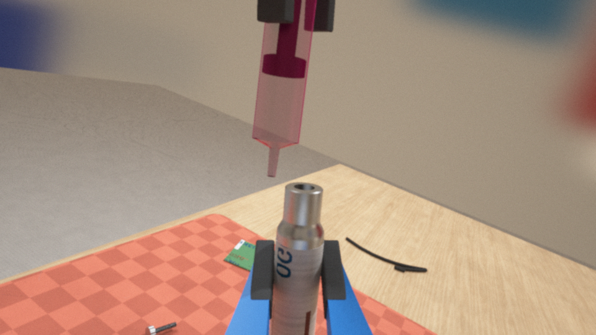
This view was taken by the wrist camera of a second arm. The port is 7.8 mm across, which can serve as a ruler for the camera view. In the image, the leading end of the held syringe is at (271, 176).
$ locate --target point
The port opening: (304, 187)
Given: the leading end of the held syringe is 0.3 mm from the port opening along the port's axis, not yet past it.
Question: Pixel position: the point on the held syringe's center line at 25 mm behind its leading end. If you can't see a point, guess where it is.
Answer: (278, 112)
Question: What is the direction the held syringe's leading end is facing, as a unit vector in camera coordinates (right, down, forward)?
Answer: [-0.12, 0.99, 0.11]
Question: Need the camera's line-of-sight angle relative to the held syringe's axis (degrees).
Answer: 81.6°
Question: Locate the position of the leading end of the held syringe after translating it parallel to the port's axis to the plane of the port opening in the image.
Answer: (271, 177)
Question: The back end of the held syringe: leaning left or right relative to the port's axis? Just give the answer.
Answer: right
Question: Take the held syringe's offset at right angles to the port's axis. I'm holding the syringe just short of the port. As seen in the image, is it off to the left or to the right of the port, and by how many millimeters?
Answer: To the left, 12.8 mm
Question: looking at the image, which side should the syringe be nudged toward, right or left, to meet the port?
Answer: right
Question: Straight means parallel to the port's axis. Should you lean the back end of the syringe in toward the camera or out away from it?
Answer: toward
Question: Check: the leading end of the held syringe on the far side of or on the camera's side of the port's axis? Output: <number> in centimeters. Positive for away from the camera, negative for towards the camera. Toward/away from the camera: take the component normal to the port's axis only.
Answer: 1.06
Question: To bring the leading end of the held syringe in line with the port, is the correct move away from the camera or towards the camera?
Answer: towards
